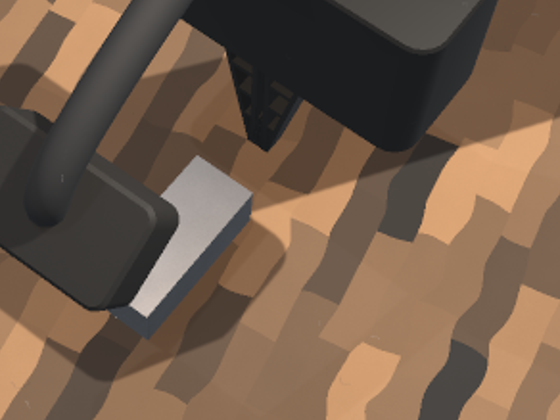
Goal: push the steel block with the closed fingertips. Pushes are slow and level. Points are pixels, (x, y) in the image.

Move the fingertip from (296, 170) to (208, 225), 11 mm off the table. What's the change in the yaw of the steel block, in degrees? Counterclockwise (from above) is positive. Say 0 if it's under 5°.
0
